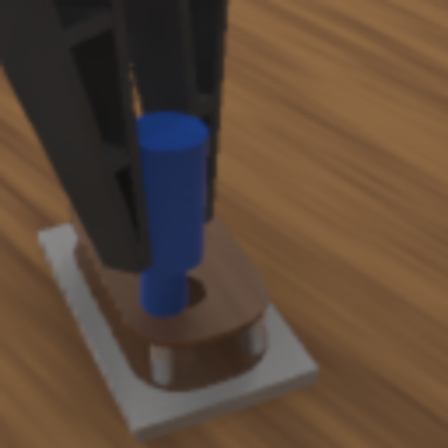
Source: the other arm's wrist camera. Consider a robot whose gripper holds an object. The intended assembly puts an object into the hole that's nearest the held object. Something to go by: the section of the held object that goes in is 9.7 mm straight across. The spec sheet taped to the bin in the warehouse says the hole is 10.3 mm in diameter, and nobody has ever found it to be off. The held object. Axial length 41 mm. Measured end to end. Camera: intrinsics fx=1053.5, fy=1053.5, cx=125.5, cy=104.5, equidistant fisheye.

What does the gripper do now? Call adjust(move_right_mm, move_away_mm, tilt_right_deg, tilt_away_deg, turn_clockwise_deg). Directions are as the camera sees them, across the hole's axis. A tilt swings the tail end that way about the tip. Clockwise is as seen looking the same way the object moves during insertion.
adjust(4.2, 4.4, -4, -5, 0)
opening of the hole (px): (182, 291)
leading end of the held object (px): (163, 304)
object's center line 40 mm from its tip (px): (165, 137)
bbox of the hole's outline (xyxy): [158, 276, 206, 307]
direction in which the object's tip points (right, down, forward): [0.01, 0.90, 0.44]
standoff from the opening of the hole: 0.001 m
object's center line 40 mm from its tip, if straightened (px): (152, 147)
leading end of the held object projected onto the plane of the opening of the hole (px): (163, 306)
